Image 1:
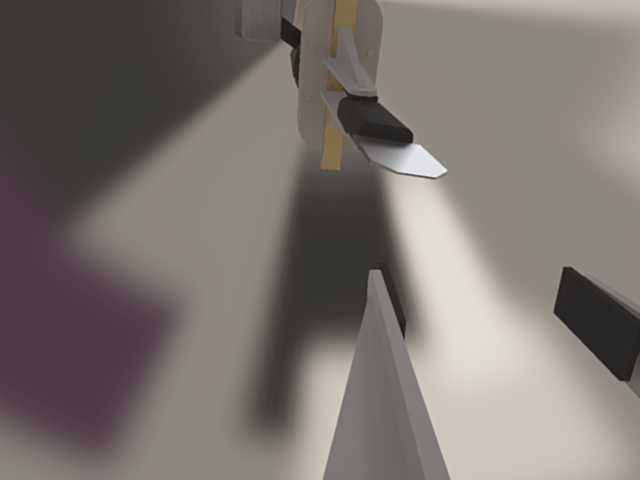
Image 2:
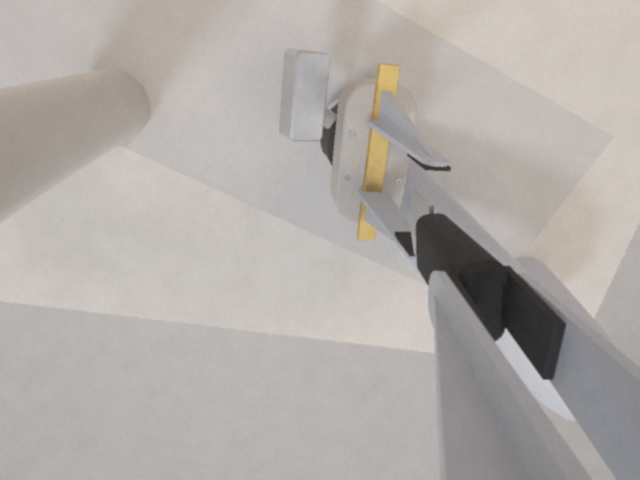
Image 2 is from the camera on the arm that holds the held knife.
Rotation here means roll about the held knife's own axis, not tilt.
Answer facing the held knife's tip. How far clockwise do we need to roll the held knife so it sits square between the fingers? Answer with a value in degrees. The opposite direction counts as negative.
-6
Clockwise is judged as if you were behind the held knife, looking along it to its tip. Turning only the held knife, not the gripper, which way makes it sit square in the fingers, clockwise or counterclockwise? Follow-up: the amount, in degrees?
Clockwise, 6°
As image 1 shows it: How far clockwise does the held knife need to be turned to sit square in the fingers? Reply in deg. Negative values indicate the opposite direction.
-6
